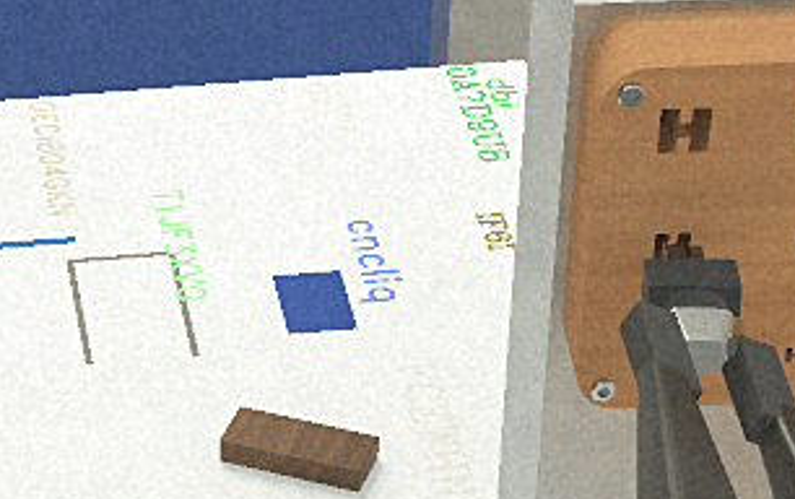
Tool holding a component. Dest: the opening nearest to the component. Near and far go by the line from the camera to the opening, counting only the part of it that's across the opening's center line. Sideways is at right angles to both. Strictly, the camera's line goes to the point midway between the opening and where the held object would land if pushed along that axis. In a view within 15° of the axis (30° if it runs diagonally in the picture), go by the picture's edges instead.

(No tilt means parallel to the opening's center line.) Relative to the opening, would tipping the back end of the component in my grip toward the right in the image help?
Yes

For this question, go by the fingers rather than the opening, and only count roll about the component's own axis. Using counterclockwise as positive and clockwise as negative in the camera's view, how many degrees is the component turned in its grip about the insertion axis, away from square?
+25°

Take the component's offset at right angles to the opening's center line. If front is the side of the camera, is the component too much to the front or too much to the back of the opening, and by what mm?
Too much to the back, 2 mm.

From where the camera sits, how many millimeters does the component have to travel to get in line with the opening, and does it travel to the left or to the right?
1 mm, to the left

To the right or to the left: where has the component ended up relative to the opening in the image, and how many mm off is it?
To the right, 1 mm

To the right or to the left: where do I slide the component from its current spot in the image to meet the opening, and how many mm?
To the left, 1 mm

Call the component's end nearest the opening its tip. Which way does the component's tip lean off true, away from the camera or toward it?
Away

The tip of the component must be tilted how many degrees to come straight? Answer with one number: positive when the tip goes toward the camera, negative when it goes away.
+13°
